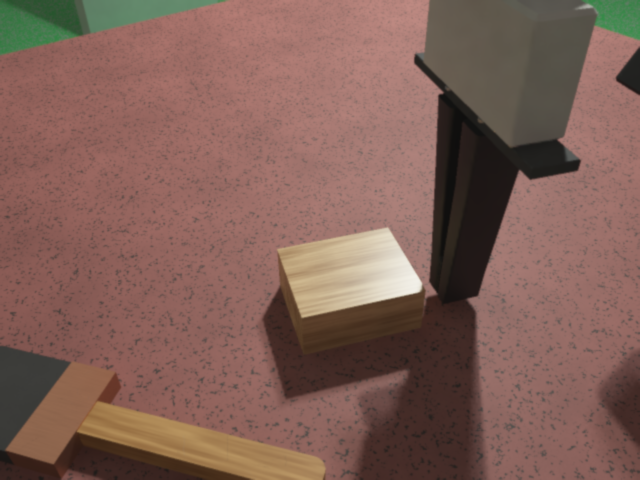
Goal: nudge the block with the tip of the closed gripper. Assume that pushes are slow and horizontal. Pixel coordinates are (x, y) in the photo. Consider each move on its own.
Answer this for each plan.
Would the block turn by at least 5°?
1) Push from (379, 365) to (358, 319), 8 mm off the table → No
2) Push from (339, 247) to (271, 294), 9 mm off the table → Yes
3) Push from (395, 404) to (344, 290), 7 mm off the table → No
